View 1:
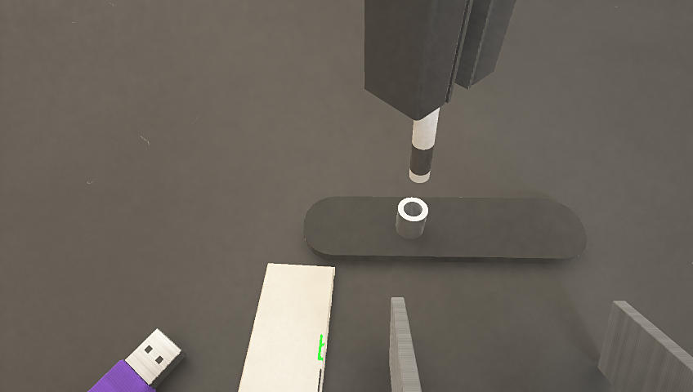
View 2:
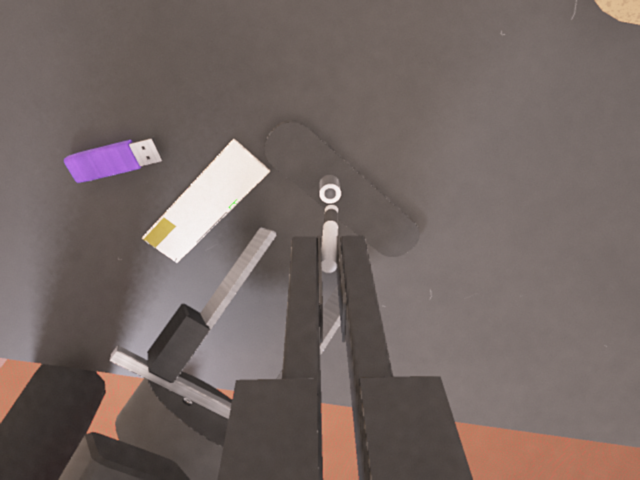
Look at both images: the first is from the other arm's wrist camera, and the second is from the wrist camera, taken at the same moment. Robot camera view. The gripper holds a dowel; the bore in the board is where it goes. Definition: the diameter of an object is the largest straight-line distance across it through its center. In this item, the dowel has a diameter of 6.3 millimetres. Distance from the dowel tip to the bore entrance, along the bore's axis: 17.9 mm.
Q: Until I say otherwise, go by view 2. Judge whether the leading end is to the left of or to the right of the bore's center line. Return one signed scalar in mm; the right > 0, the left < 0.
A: 0
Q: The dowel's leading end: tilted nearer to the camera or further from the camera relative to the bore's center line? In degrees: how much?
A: further, 1°
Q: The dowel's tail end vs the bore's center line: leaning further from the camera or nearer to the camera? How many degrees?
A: nearer, 1°
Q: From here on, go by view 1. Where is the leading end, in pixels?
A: [419, 175]
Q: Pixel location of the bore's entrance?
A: [412, 209]
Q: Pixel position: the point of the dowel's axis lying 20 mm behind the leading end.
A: [424, 128]
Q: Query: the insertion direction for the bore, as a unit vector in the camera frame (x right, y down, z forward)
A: [0.02, 0.63, 0.78]
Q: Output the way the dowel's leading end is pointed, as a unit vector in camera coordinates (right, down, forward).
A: [0.08, 0.60, 0.80]
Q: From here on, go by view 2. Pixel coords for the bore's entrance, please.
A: [330, 193]
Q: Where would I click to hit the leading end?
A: [331, 210]
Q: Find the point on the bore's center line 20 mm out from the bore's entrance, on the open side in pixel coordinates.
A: [331, 213]
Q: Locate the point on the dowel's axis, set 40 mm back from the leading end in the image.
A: [328, 259]
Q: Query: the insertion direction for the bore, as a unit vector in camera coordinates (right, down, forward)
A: [-0.02, -0.54, 0.84]
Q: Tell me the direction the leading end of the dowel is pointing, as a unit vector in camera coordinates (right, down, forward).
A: [0.05, -0.54, 0.84]
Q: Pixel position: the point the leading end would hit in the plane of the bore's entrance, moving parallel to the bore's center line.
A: [330, 193]
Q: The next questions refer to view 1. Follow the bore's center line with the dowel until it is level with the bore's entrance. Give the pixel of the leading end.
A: [412, 209]
